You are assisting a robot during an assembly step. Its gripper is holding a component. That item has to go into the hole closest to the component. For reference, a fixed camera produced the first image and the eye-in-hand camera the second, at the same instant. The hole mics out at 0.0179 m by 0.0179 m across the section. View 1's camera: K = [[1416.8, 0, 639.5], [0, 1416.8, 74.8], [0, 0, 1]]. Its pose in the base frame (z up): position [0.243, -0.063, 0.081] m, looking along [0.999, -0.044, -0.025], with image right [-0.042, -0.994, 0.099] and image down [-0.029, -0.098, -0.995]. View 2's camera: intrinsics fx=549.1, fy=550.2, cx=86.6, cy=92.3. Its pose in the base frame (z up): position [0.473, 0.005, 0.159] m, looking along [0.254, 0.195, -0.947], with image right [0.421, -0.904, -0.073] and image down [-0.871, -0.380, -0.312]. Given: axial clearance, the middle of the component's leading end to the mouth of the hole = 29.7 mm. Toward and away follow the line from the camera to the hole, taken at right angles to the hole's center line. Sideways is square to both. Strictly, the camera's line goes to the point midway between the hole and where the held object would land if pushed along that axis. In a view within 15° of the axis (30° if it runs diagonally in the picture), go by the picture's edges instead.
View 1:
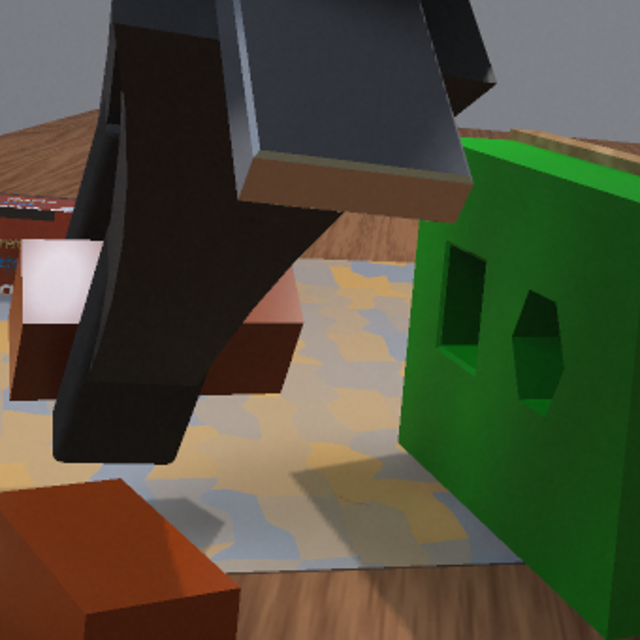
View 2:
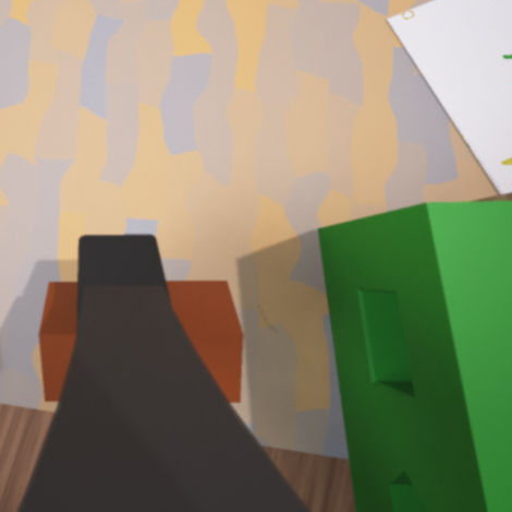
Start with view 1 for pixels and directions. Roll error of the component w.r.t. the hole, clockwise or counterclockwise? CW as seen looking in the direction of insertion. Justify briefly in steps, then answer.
Across its tip, its midline runs from [277, 280] to [292, 358]
Matched to the hole, that would run from [272, 307] to [297, 330]
So it's rolled about 35° clockwise
Answer: clockwise
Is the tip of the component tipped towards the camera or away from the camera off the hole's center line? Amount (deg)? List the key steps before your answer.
Tip at [284, 318]
30 mm back along its center line: [84, 319]
If it were straight, that would be at [84, 319]
The difference has a component of 0.0 px away from the camera
At about 0.9 px/mm, that's 0.0 / 0.9 = 0.0 mm
Its back end leans asin(0.0 / 30) = 0° that way
Answer: 0°
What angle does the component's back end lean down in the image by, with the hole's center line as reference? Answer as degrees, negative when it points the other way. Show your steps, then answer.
Tip at [284, 318]
30 mm back along its center line: [84, 319]
If it were straight, that would be at [84, 319]
The difference has a component of 0.0 px down in the image
At about 6.78 px/mm, that's 0.0 / 6.78 = 0.0 mm
Its back end leans asin(0.0 / 30) = 0° that way
Answer: 0
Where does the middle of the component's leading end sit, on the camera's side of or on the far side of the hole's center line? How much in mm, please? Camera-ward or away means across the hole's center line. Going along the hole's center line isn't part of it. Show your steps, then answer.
View 1: tip at [284, 318], hole at [460, 305]
View 2: tip at [233, 338], hole at [383, 339]
Let g be the gap along the axis, d the offset away from view 1's camera, and s the offset downward in view 1
s ≈ 2.0 mm
In view 1 it looks 27.8 mm out along the axis: 0.93 g + 0.36 d = 27.8
In view 2 it looks -0.2 mm across the axis (down is positive): -0.99 d + 0.11 s = -0.2
Solving: g = 29.7 mm, d = 0.4 mm
Answer: far side, 0.4 mm
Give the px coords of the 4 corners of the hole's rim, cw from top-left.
[446, 244], [484, 263], [474, 371], [437, 345]
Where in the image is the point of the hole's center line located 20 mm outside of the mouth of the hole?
[344, 305]
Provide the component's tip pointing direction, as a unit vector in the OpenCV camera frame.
[0.88, 0.08, 0.47]
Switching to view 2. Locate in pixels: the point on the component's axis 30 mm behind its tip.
[91, 338]
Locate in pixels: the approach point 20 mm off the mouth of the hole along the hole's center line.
[282, 339]
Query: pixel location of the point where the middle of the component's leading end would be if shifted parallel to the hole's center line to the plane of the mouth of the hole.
[379, 338]
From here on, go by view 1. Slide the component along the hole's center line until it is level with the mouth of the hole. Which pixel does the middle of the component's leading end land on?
[458, 317]
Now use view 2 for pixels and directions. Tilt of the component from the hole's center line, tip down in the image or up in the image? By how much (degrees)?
0°
